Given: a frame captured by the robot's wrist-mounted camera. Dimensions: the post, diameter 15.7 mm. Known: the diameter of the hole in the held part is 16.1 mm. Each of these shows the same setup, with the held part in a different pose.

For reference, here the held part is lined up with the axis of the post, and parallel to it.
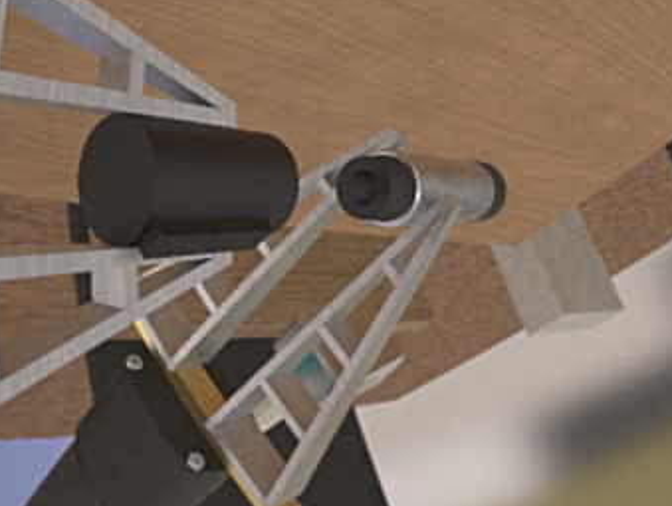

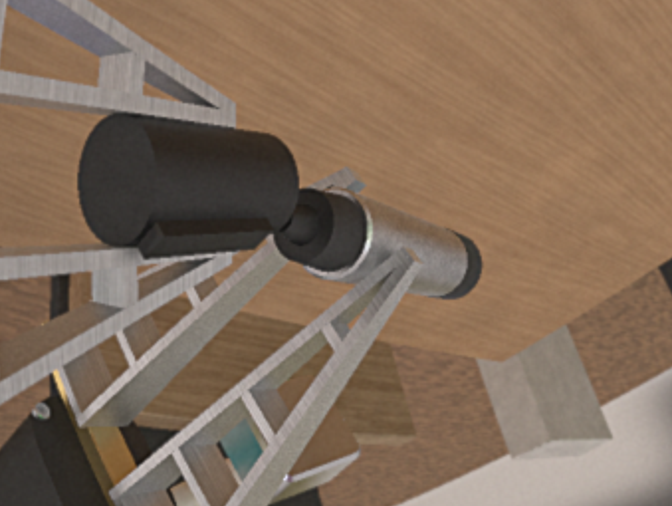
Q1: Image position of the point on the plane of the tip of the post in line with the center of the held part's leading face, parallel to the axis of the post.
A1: (274, 190)
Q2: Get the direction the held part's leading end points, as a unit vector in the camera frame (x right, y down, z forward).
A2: [0.34, 0.02, 0.94]

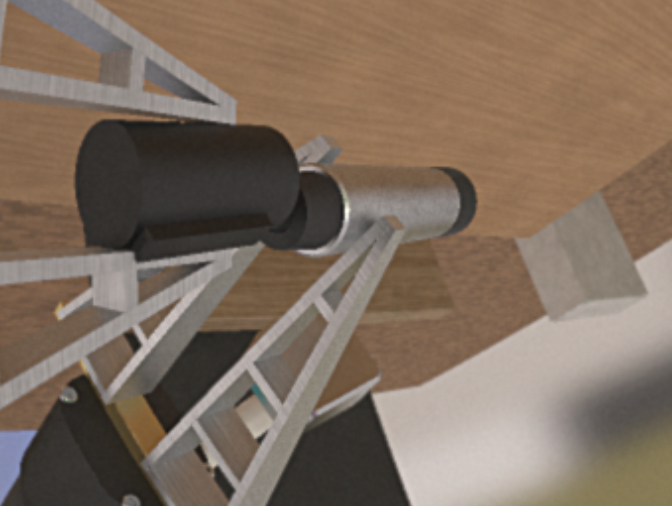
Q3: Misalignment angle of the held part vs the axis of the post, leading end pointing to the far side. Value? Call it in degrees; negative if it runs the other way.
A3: -3
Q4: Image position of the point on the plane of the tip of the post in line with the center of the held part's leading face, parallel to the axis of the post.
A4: (264, 177)
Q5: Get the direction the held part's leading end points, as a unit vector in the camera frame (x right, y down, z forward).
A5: [0.42, -0.03, 0.91]
